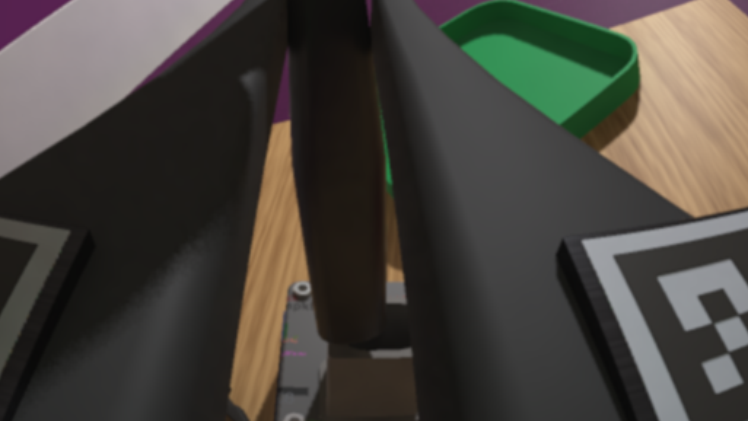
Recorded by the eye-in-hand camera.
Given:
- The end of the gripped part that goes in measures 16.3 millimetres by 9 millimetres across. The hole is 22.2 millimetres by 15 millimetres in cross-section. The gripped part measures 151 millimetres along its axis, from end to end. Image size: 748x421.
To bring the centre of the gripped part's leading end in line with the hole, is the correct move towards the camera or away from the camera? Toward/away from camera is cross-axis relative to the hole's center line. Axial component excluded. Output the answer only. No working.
away
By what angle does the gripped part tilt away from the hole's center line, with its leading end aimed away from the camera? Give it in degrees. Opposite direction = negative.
+1
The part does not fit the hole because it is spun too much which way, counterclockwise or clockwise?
counterclockwise
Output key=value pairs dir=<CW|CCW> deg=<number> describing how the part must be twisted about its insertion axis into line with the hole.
dir=CW deg=9
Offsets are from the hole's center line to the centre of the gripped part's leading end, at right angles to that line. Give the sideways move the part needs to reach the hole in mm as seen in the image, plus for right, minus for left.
+6.9 mm
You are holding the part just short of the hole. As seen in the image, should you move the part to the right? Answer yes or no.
Yes
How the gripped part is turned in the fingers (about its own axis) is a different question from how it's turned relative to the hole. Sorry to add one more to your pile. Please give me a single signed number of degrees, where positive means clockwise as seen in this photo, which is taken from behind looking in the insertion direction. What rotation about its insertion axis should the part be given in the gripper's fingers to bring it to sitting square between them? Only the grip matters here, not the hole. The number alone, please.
9
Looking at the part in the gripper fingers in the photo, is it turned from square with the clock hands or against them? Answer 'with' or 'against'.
against
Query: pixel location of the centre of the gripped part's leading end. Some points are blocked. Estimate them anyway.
(352, 334)
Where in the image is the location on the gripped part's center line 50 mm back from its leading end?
(340, 180)
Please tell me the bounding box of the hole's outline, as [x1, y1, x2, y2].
[337, 302, 426, 350]
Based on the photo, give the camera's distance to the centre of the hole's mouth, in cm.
13.4 cm
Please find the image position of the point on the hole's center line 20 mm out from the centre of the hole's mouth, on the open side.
(389, 276)
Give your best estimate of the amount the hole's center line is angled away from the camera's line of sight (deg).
35 degrees
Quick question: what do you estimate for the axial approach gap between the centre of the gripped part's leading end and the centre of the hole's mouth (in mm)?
2.4 mm
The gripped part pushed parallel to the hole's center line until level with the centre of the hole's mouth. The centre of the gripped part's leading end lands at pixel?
(351, 339)
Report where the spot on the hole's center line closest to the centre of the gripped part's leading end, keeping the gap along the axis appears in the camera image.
(382, 320)
